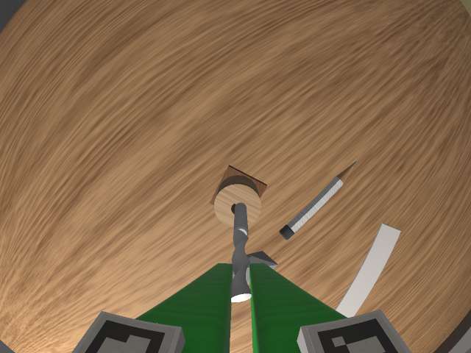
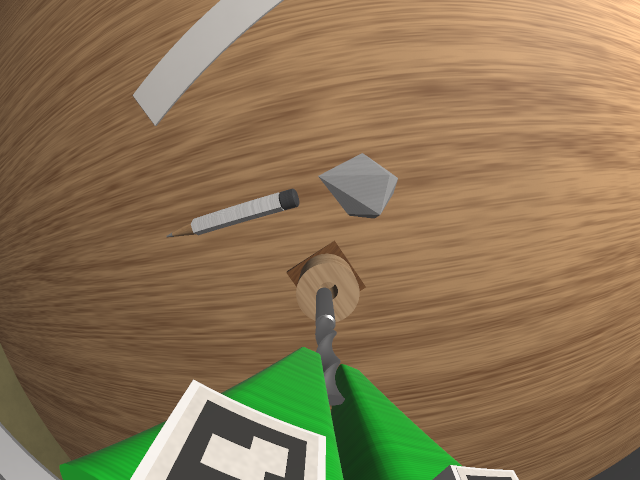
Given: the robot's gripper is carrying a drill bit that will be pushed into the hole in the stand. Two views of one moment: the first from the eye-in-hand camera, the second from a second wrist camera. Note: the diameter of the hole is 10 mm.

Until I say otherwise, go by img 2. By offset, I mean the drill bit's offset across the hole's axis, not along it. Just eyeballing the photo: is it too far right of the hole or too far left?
It's too far left.
